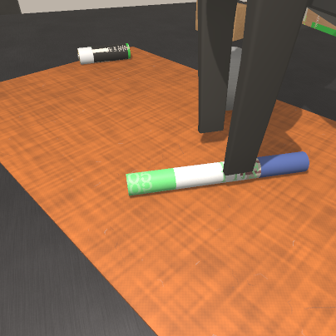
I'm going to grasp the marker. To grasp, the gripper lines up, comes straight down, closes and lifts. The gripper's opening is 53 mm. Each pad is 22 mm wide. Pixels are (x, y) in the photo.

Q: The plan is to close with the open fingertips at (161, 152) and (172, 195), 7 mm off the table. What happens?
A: It's held firmly, and lifts cleanly.
